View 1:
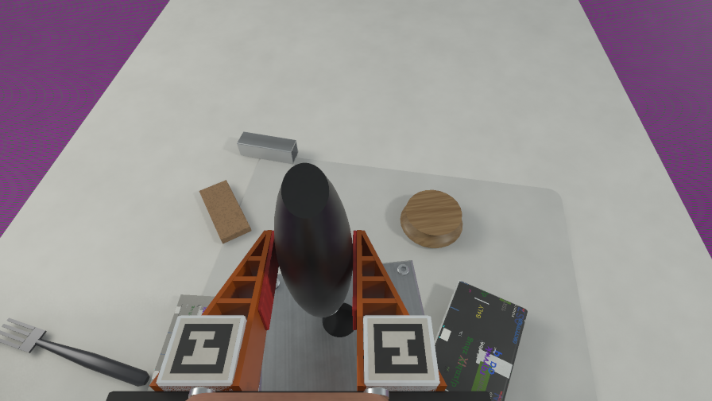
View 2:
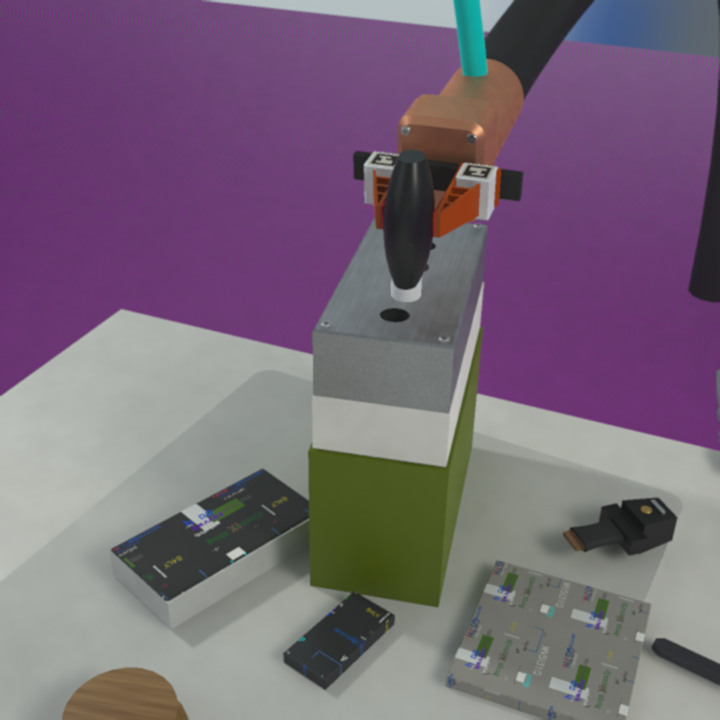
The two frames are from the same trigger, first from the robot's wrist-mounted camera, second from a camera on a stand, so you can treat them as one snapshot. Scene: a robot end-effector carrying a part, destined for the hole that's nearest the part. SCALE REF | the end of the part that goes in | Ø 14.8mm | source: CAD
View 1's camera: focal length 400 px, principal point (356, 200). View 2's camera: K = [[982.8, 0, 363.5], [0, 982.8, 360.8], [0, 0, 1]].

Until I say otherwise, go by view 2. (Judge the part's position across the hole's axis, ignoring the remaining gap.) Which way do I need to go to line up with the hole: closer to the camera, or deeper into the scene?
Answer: Deeper into the scene.
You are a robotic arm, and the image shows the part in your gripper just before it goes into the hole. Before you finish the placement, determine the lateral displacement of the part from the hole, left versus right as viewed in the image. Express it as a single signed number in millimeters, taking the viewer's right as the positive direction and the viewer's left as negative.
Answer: +5 mm
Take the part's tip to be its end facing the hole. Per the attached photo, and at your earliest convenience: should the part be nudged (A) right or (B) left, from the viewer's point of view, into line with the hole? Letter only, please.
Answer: B
